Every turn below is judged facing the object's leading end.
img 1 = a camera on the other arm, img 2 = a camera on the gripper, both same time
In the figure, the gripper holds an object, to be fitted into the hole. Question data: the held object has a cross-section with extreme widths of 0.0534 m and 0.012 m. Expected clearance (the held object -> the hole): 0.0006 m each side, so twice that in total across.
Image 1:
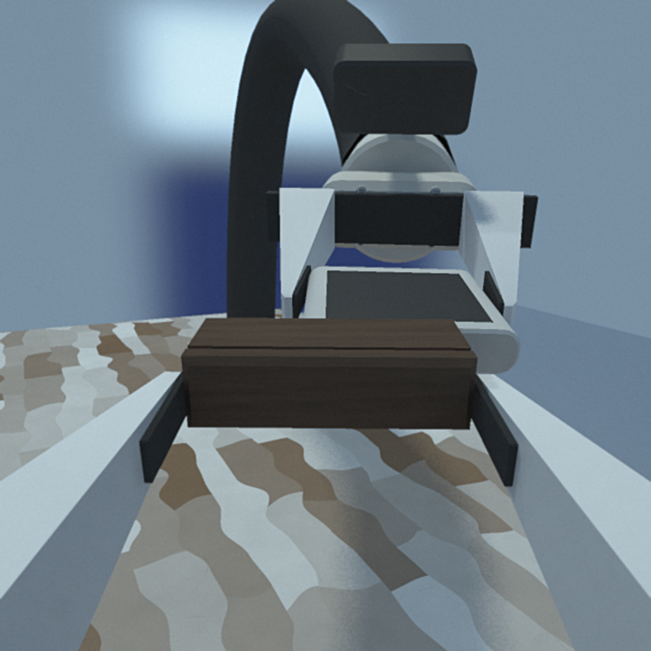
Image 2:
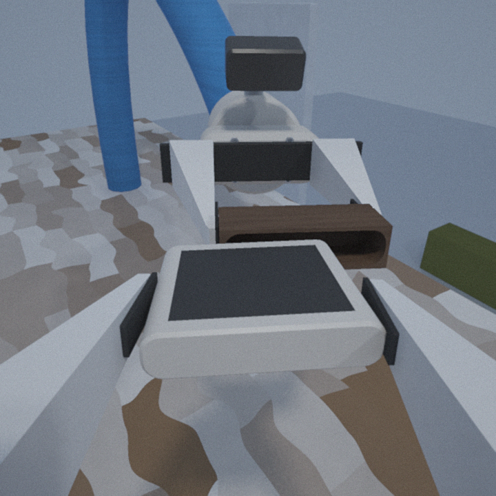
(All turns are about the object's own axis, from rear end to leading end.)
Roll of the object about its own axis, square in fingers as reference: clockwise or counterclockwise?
clockwise

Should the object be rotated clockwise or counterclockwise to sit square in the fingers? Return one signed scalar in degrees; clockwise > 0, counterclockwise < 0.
-2
